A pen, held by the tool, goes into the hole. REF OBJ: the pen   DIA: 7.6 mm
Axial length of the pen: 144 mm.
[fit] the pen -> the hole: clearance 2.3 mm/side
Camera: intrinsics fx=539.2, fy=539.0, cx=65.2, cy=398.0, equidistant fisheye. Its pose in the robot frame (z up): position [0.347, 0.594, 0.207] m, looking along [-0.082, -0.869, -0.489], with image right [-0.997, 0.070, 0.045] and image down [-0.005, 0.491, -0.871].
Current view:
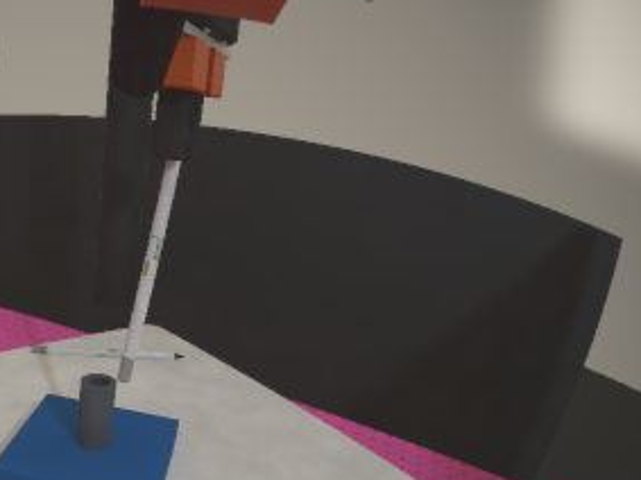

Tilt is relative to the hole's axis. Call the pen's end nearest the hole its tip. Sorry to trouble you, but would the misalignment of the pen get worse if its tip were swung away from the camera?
No
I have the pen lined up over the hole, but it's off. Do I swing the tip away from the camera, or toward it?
Away from the camera.
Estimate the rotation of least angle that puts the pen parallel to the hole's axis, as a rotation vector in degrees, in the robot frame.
[-12, 10, 0]
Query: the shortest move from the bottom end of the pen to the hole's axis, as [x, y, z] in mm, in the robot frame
[12.6, -8.8, 0.0]
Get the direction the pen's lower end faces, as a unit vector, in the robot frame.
[0.18, 0.21, -0.96]
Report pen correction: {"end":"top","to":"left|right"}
{"end":"top","to":"left"}
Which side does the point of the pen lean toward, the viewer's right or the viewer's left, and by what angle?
The viewer's left, 8°
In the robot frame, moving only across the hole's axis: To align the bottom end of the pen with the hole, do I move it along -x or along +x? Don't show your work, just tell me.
+x
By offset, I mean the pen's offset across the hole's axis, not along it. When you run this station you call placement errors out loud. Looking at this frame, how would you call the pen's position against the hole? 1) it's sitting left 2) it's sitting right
2
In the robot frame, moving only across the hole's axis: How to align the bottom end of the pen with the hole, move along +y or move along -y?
-y
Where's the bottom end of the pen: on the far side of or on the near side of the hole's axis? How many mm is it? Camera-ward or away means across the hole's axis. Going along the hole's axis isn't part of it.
Unclear from this view: probably between 17.0 mm to the near side and 5.0 mm to the near side. I'd look again from closer, or from another side.
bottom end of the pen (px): (122, 381)
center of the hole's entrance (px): (98, 381)
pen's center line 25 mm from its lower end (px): (133, 338)
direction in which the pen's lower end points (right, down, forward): [-0.21, 0.94, 0.27]
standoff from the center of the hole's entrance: 4.8 mm
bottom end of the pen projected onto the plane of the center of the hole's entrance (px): (122, 388)
